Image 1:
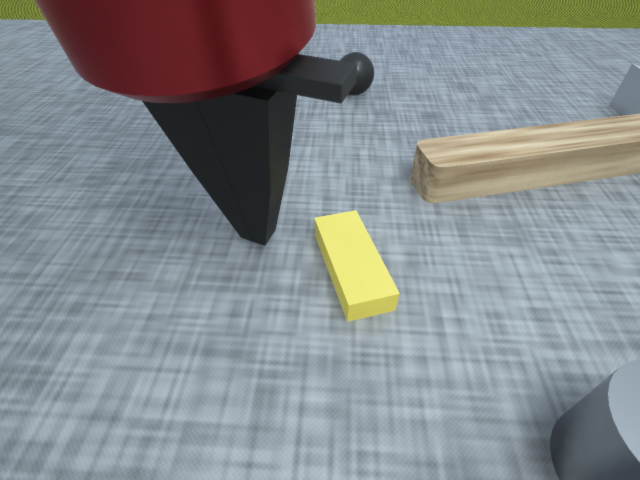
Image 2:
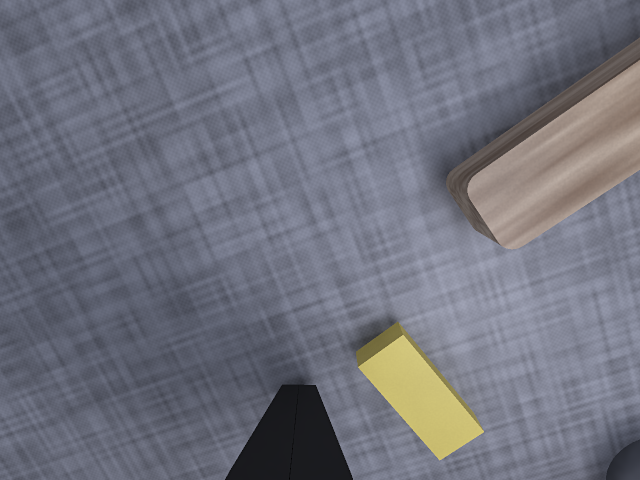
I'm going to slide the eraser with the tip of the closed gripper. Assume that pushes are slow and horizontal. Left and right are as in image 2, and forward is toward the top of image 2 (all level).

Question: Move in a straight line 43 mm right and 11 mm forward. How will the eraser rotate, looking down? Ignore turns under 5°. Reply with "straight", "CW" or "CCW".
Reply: CW
